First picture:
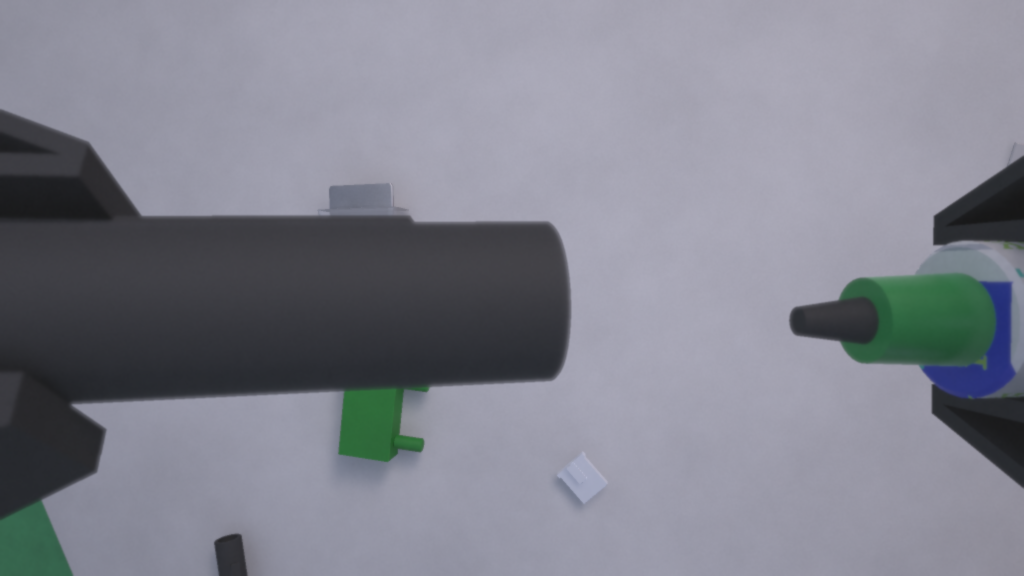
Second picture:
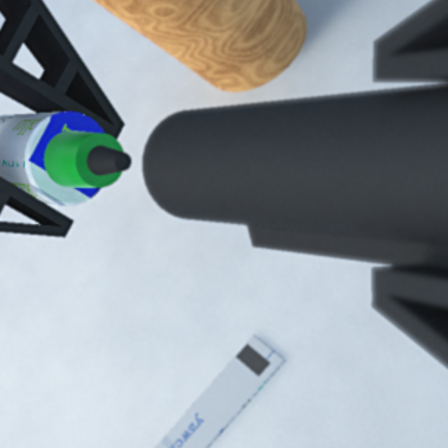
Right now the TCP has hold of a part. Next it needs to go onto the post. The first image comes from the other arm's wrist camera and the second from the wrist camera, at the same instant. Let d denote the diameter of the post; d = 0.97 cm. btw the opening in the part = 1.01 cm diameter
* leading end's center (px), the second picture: (190, 164)
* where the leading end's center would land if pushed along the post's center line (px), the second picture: (91, 159)
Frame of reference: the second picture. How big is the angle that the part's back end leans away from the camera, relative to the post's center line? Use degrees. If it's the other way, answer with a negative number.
-1.1
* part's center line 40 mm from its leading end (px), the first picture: (30, 314)
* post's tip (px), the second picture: (123, 161)
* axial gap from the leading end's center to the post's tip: 2.62 cm
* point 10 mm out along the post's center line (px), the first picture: (702, 322)
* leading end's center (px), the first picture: (549, 300)
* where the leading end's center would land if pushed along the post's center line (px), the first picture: (827, 299)
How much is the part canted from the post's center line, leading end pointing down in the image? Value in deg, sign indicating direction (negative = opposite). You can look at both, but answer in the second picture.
+1.7
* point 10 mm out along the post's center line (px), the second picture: (158, 163)
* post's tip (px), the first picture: (797, 321)
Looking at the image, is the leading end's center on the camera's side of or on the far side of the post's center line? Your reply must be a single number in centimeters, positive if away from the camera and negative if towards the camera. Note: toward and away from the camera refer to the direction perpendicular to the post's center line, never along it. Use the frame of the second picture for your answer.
-0.54
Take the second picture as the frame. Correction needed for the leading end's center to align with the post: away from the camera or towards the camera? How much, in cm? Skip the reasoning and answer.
away, 0.54 cm
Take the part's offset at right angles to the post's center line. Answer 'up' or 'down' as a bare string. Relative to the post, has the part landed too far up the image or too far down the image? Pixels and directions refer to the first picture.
up
